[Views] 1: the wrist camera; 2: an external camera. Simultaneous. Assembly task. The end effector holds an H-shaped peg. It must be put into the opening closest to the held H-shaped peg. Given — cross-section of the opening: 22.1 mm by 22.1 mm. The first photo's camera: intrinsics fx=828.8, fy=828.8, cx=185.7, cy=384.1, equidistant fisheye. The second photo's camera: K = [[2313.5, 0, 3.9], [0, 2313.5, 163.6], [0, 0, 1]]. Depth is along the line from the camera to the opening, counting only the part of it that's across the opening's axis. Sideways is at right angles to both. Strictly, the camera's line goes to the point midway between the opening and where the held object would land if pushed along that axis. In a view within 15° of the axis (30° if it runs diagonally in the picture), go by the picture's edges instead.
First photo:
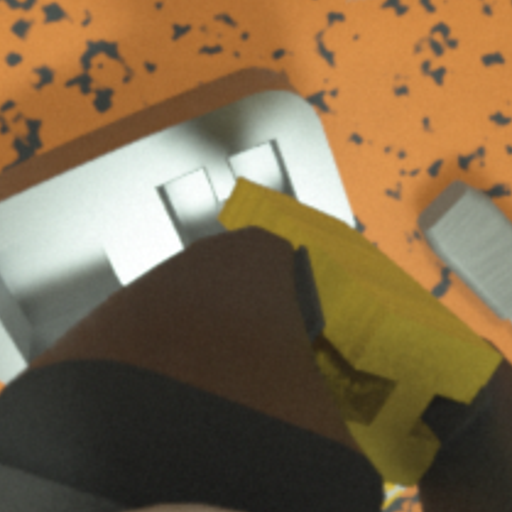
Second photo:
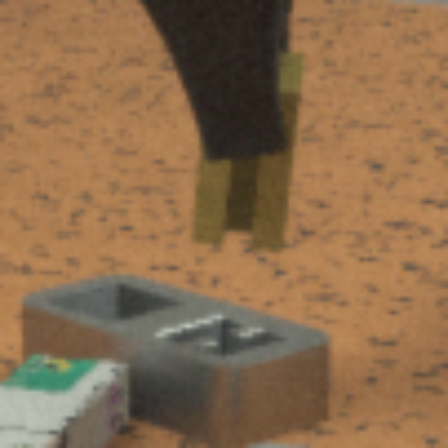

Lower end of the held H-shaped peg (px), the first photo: (262, 257)
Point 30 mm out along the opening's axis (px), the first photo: (266, 294)
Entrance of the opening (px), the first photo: (237, 217)

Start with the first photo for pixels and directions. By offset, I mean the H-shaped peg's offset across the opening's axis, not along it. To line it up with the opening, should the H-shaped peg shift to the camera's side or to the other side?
the other side

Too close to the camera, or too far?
Too close.

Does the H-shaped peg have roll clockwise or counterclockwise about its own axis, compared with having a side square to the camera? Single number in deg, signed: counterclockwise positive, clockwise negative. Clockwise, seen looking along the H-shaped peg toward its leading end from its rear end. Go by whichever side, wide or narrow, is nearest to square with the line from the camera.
22

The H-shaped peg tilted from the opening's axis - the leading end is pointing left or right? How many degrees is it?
Left, 13 degrees
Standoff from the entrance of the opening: 25.9 mm
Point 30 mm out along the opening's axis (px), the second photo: (223, 210)
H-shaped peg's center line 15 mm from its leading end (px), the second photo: (246, 168)
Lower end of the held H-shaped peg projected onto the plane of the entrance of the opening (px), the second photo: (238, 333)

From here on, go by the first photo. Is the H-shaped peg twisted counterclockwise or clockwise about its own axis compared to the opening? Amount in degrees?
Counterclockwise, 40 degrees

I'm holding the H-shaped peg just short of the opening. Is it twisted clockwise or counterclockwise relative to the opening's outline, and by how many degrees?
Counterclockwise, 40 degrees.
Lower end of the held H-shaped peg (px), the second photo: (240, 226)
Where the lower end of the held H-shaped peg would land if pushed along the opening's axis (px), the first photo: (237, 195)
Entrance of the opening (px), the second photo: (222, 335)
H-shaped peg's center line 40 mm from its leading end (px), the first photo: (402, 408)

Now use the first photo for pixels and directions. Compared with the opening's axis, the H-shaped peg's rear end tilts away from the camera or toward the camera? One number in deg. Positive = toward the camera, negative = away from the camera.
-7

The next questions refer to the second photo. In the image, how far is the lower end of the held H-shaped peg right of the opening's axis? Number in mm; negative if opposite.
3.8
